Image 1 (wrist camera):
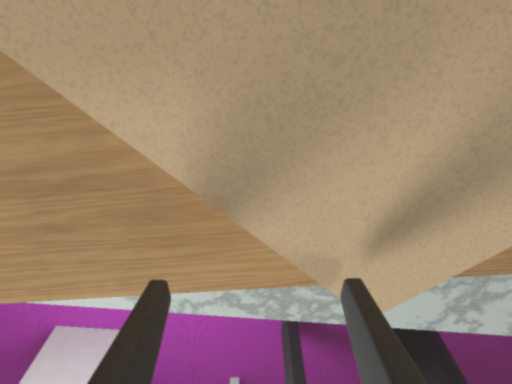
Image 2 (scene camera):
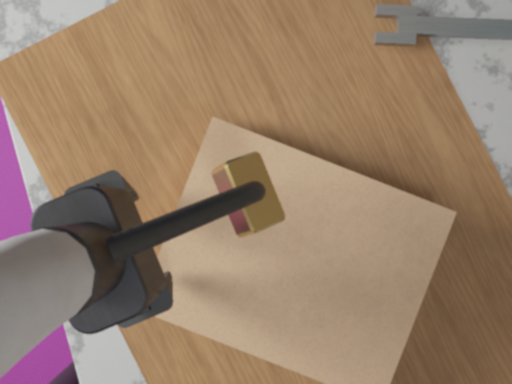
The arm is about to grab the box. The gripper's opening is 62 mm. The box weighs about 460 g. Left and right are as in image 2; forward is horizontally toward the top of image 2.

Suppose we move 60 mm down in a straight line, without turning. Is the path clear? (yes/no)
no
